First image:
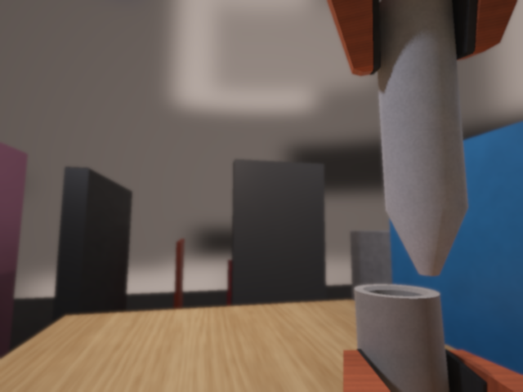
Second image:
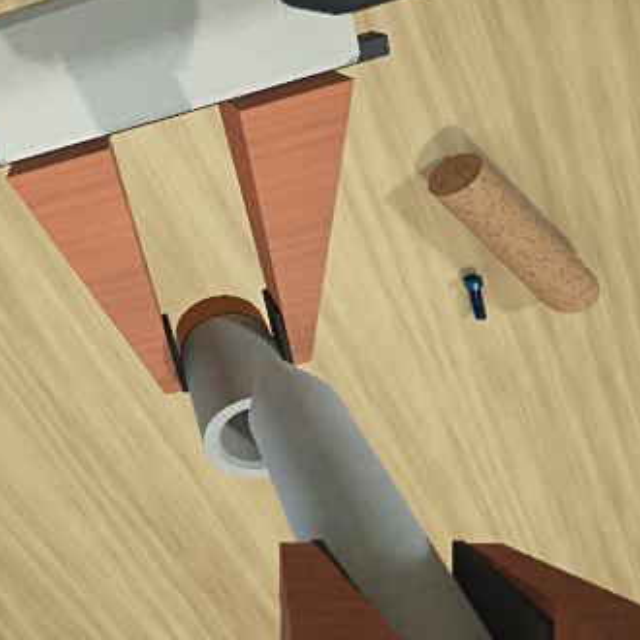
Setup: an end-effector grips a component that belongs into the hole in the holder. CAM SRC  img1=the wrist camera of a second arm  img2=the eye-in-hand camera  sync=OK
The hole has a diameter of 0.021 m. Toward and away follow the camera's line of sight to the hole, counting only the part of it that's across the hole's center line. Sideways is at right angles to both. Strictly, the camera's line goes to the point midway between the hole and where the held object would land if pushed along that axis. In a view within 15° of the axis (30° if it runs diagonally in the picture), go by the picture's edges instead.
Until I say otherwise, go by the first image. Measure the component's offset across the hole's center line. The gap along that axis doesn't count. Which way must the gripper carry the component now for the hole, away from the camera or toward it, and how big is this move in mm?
Away from the camera, 34.6 mm.

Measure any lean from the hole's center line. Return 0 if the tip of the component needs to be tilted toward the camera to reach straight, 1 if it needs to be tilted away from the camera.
0

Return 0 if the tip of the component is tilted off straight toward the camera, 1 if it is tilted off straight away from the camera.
1

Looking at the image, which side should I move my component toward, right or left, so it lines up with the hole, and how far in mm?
Left, 10.6 mm

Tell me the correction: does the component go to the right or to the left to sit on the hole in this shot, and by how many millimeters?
To the left, 10.6 millimeters

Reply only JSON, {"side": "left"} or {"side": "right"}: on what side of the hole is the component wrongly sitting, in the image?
{"side": "right"}
